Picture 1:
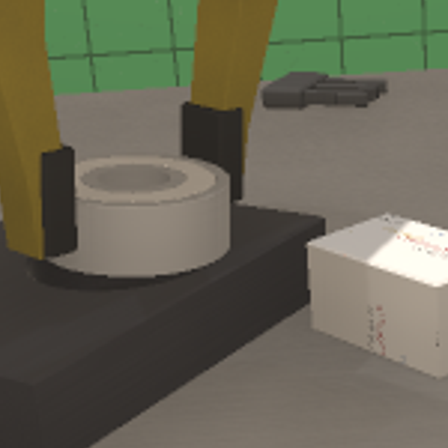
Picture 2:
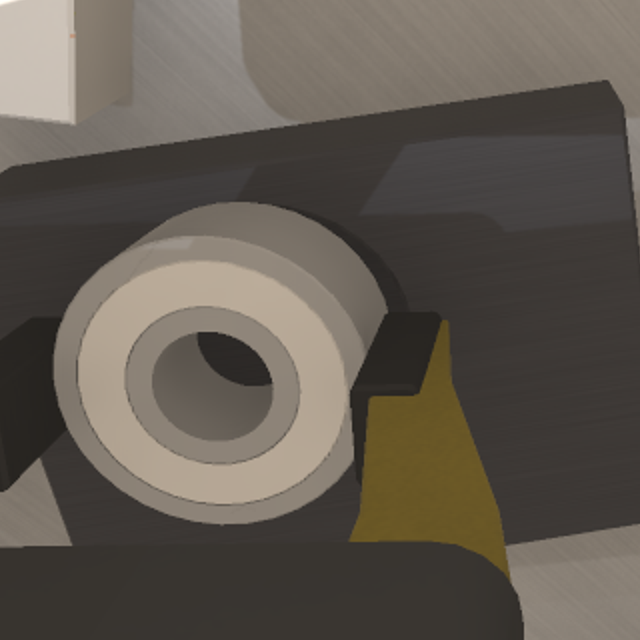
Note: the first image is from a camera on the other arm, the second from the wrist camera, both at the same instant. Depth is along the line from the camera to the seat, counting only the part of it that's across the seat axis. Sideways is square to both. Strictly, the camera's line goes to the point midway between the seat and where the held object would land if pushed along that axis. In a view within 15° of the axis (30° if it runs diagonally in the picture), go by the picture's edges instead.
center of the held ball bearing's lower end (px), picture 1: x=135, y=243
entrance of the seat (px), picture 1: x=125, y=253
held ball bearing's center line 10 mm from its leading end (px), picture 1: x=134, y=199
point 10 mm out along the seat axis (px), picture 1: x=119, y=209
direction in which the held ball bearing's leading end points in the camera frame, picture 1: [-0.03, 0.93, 0.37]
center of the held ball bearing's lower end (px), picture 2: x=250, y=337
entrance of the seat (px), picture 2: x=267, y=340
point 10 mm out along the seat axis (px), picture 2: x=250, y=376
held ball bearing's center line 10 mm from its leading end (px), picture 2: x=226, y=370
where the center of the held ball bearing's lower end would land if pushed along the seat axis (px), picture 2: x=254, y=330
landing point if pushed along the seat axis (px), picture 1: x=136, y=252
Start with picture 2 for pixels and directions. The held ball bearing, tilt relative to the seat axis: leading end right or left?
right
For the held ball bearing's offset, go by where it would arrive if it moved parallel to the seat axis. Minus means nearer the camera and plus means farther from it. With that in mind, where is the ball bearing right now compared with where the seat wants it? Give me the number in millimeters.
-1 mm
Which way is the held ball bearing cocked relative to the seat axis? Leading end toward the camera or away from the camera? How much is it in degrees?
1 degree away
